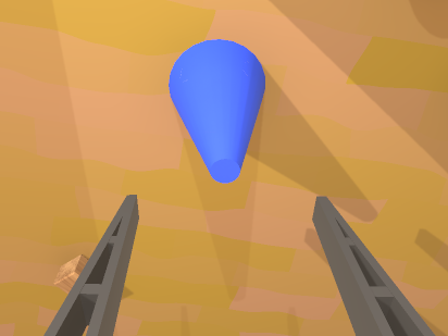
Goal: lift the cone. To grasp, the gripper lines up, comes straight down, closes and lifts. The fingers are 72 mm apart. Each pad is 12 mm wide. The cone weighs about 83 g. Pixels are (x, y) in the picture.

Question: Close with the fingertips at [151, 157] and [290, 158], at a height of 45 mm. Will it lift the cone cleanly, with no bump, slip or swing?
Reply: No.
